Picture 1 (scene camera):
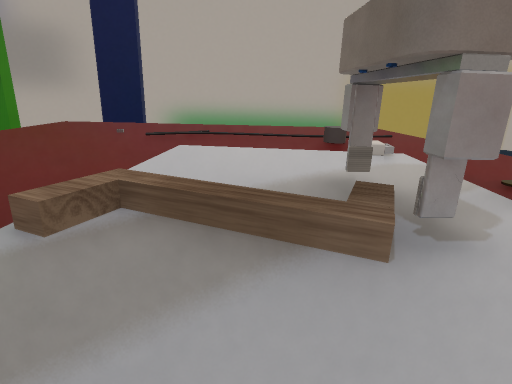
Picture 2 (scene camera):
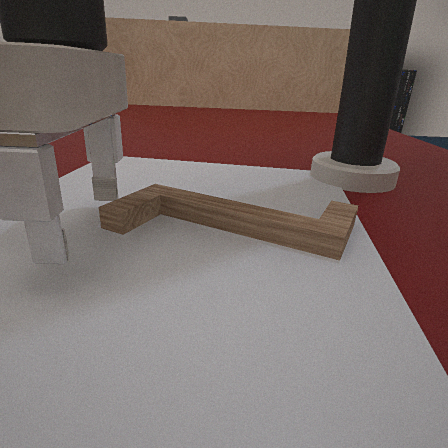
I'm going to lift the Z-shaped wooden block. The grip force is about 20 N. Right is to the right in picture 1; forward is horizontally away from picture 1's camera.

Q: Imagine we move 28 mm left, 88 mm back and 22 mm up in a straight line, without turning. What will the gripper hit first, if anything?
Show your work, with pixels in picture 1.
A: Path of the gripper's tip: [386, 188] to [423, 196]
Height above the table: 9 mm to 32 mm
Nothing is in the way.
Answer: Nothing
